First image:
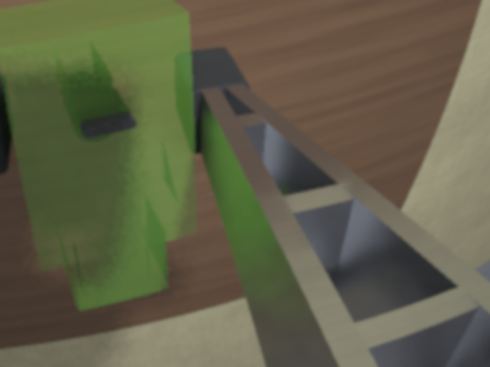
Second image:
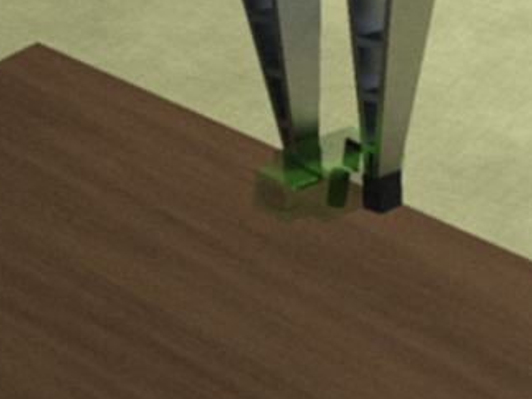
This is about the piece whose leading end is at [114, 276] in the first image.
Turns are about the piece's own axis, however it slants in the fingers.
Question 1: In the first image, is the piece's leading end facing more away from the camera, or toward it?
away
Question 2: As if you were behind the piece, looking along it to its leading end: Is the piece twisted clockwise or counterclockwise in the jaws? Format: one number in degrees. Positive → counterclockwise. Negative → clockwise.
+10
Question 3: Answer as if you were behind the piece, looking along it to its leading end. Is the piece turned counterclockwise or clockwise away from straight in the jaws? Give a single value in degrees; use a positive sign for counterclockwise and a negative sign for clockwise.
+10
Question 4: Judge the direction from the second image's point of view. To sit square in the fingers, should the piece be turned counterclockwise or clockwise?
counterclockwise
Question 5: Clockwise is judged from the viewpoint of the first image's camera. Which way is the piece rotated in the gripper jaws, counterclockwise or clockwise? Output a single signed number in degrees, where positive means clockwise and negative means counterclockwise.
-10
